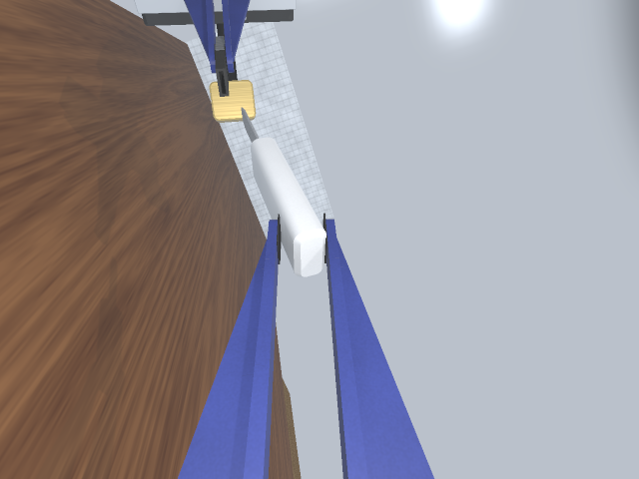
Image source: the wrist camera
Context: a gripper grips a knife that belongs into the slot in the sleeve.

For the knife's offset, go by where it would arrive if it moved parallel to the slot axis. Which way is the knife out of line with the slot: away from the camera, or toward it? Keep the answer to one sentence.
It is out of line away from the camera.
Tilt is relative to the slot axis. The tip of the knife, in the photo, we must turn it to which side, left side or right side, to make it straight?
right
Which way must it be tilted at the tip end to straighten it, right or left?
right
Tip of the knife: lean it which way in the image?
Right
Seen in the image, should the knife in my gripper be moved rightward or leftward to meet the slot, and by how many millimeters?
Leftward, 9.7 mm
